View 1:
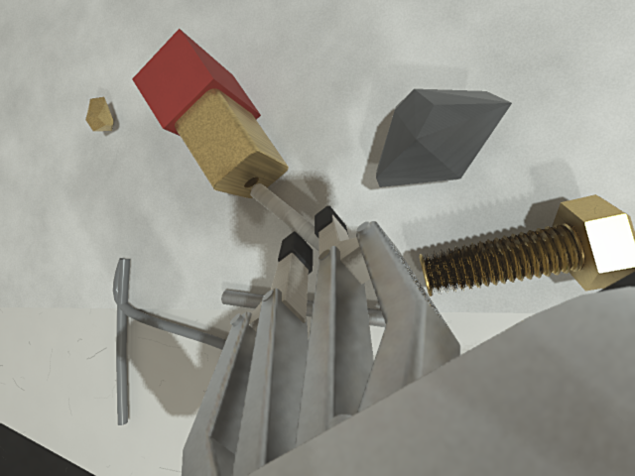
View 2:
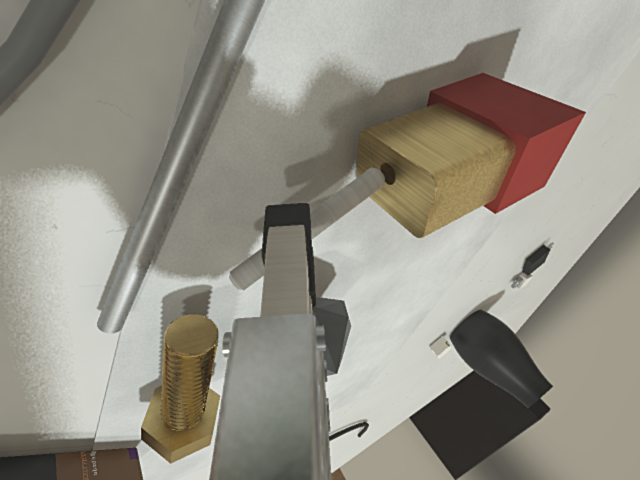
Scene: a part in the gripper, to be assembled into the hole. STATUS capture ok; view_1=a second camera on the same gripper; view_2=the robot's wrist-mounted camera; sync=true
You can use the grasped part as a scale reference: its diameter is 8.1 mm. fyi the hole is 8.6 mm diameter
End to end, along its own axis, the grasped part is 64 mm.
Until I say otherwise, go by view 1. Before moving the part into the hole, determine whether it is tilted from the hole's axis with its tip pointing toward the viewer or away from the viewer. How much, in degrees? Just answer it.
7° away

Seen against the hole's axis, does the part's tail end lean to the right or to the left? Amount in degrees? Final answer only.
16° right
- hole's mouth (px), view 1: (251, 182)
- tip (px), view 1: (254, 188)
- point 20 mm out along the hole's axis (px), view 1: (272, 214)
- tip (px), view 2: (379, 174)
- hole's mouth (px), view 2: (387, 173)
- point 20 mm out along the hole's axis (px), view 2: (342, 193)
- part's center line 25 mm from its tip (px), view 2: (324, 215)
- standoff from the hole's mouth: 3.2 mm
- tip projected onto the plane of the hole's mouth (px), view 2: (387, 171)
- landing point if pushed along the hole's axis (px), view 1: (251, 183)
